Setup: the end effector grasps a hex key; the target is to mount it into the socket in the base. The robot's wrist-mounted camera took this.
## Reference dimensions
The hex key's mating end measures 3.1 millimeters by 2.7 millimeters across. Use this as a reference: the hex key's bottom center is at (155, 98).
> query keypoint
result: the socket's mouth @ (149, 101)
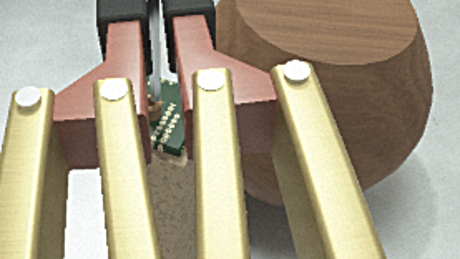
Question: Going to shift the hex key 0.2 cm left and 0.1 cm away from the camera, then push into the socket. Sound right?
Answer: Not yet. Twist the hex key 20 degrees clockwise, as seen from its top. Then make that move, and slide it straight in.
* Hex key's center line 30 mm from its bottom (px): (153, 13)
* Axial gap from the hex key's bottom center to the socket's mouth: 0.2 cm
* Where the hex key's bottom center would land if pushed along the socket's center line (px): (155, 103)
